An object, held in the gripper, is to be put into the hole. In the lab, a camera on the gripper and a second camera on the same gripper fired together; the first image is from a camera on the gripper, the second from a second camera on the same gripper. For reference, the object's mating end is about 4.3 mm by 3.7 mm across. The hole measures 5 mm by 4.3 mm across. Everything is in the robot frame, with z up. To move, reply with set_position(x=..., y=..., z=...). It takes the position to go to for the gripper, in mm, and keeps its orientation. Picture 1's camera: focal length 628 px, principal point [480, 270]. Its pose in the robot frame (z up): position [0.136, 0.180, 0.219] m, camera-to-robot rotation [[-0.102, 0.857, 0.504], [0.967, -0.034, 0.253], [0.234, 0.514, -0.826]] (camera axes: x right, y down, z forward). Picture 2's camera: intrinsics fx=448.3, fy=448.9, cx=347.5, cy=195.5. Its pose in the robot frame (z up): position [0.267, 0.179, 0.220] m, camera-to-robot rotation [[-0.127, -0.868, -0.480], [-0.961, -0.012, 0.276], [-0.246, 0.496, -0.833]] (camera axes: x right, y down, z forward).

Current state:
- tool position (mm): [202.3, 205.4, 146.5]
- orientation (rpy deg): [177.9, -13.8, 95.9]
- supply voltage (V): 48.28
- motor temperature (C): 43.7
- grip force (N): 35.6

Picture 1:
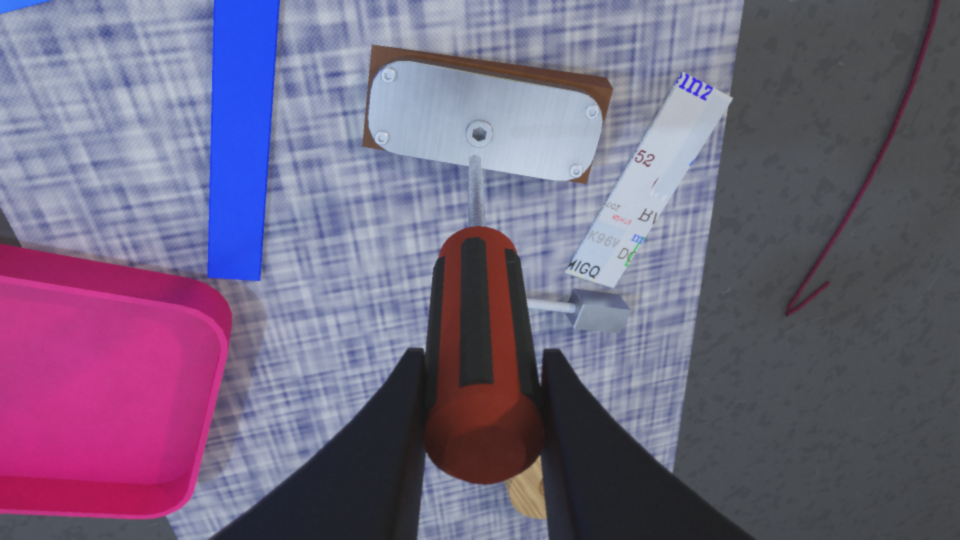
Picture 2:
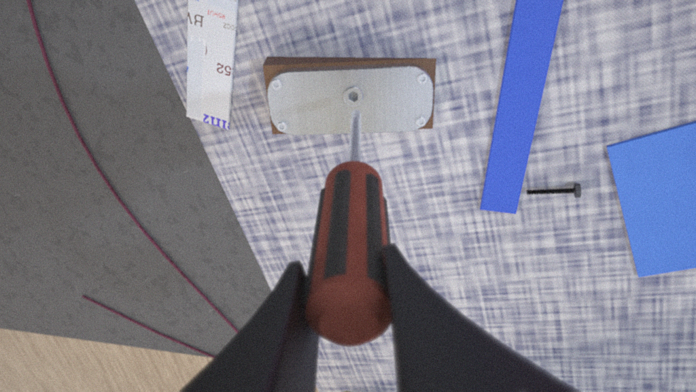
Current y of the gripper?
205.4
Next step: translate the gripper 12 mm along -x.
set_position(x=190.3, y=205.4, z=146.5)
